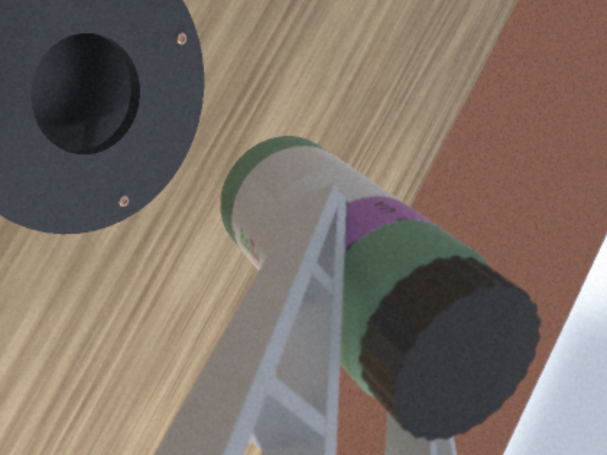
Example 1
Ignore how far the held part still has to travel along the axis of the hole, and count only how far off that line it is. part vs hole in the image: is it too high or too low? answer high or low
low
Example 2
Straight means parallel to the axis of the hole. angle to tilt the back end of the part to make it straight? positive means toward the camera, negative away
-23°
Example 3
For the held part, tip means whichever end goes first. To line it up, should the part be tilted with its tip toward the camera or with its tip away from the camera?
Tilt it 23° with its tip toward the camera.
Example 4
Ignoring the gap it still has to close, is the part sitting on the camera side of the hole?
No
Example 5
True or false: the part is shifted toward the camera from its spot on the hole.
False
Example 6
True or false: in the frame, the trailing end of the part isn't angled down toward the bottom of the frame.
False
